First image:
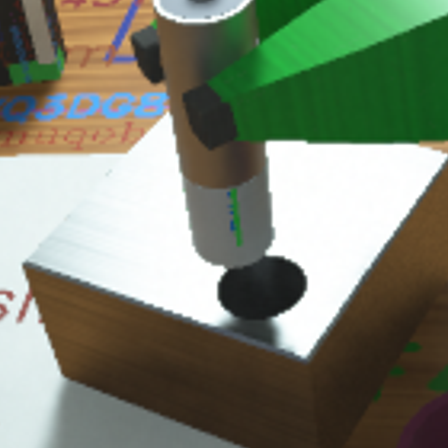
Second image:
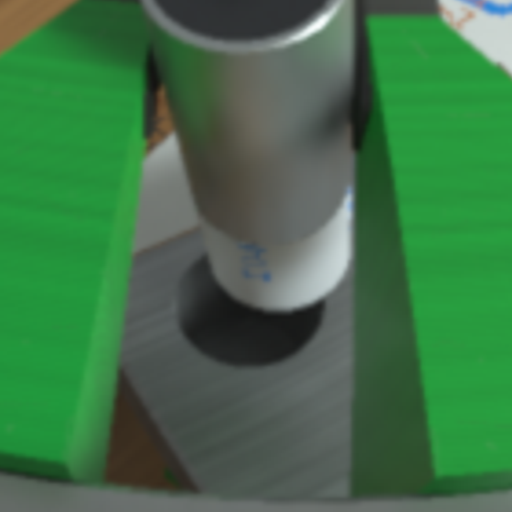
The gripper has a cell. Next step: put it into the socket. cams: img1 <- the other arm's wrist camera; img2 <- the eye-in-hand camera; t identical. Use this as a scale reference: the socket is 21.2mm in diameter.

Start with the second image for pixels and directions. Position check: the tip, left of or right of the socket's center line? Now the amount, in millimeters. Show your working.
Tip at (279, 251), socket at (249, 303)
Gap along the axis ≈ 14.0 mm
Pushed straight in, it lands at (274, 284)
Its miss has a component of 21.6 px right
Scale that way ≈ 7.06 px/mm
Offset = 21.6 / 7.06 = 3.1 mm
Answer: 3.1 mm right
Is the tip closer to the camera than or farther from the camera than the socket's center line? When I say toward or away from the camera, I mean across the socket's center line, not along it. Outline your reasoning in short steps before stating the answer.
The second image: tip at (279, 251), socket at (249, 303)
The first image: tip at (233, 237), socket at (261, 286)
Let g be the gap along the axis, d the offset away from the second image's camera, and s the offset to the right in the second image
s ≈ 3.1 mm
In the second image it looks 8.0 mm out along the axis: 0.32 g + 0.95 d - 0.03 s = 8.0
In the first image it looks 11.4 mm out along the axis: 0.72 g - 0.19 d + 0.67 s = 11.4
Solving: g = 14.0 mm, d = 3.8 mm
Answer: Farther
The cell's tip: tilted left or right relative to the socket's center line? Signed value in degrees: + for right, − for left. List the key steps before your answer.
Tip at (279, 251)
50 mm back along its center line: (255, 59)
If it were straight, that would be at (308, 61)
The difference has a component of 53.4 px left
At about 10.64 px/mm, that's 53.4 / 10.64 = 5.0 mm
Its rear end leans asin(5.0 / 50) = 6° that way, so its tip points right
Answer: 6
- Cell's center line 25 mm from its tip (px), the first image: (222, 154)
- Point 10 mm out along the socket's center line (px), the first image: (256, 253)
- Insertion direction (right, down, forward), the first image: [0.01, 0.64, 0.77]
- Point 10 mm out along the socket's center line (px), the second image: (252, 282)
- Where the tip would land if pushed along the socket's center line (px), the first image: (241, 283)
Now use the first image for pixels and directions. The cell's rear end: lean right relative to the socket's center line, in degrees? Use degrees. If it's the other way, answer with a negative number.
2
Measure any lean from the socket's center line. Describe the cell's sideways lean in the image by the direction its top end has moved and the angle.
Right, 2°
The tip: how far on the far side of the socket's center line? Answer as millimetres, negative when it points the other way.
2.0
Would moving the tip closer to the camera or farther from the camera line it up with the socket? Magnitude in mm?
2.0 mm closer
